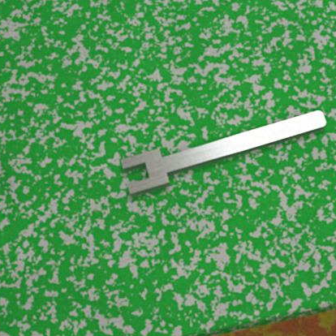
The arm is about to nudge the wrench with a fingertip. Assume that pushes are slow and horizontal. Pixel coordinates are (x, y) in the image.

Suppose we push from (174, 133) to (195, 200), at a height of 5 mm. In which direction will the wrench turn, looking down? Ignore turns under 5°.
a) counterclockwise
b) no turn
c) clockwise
a
